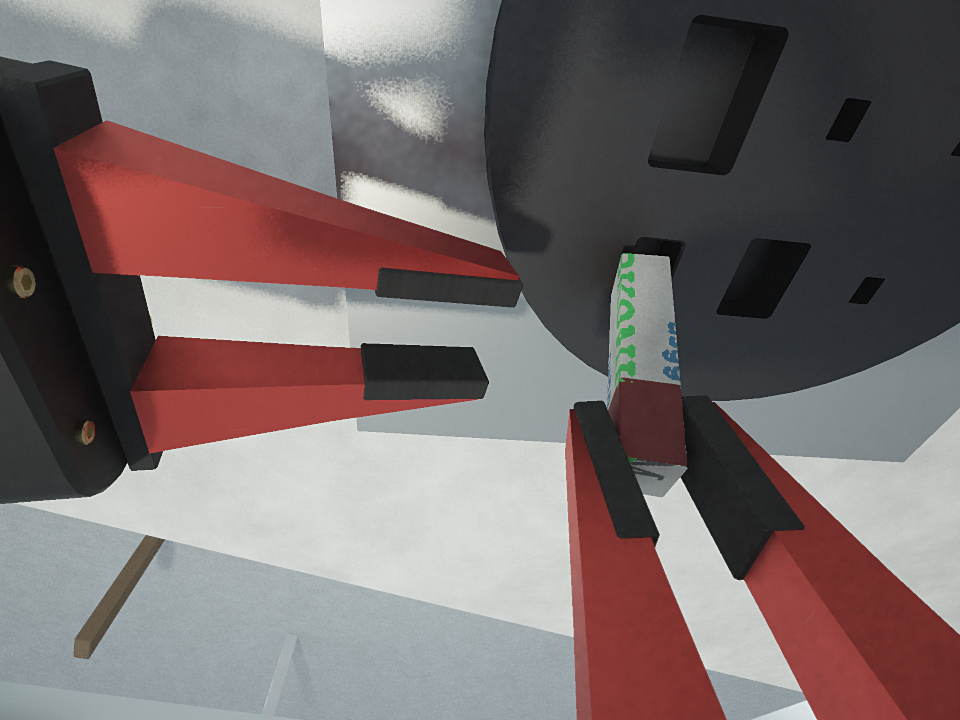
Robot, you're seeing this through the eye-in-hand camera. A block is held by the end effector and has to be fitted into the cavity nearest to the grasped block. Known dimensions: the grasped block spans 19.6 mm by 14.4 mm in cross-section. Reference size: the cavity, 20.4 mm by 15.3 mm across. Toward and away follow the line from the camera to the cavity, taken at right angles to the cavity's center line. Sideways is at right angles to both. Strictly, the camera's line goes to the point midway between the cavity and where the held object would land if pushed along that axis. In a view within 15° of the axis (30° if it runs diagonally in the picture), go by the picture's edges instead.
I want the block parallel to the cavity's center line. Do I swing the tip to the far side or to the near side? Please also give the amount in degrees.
far side, 3.1°
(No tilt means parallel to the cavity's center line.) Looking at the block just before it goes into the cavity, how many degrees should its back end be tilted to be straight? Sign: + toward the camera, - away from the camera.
+3.1°
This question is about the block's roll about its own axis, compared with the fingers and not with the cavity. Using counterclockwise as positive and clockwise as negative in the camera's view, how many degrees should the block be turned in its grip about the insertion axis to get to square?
-2.3°
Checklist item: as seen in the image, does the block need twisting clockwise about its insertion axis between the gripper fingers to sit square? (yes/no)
Yes
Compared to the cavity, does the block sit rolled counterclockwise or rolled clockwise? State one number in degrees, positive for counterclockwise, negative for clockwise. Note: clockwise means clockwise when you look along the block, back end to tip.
+8.6
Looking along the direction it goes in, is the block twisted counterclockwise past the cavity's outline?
Yes.
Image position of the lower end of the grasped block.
(638, 278)
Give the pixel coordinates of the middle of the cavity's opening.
(651, 270)
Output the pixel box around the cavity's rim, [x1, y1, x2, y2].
[620, 238, 684, 299]
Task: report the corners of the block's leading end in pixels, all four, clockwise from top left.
(621, 252), (670, 256), (653, 301), (610, 297)
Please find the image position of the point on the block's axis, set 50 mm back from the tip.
(640, 408)
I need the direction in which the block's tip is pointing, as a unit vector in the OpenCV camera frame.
[0.21, -0.79, 0.57]
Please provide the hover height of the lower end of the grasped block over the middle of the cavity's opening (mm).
4.7 mm
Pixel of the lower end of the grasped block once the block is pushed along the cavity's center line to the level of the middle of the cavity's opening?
(633, 272)
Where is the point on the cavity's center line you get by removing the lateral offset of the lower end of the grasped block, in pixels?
(656, 276)
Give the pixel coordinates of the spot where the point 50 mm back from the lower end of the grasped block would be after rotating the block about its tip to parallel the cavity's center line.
(711, 368)
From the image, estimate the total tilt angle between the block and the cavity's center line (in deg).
23.0°
